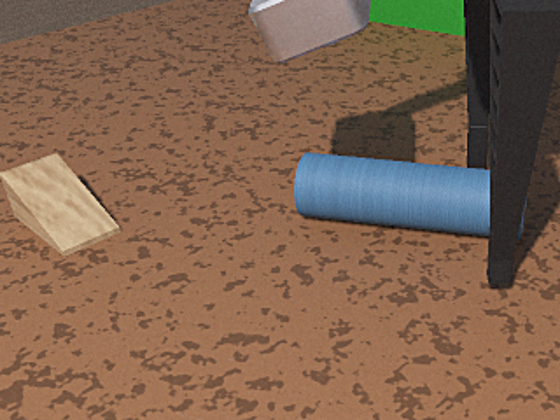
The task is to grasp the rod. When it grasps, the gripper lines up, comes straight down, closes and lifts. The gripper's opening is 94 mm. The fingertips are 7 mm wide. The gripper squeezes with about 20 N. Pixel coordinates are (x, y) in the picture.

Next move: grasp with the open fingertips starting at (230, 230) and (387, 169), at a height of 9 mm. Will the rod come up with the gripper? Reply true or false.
false
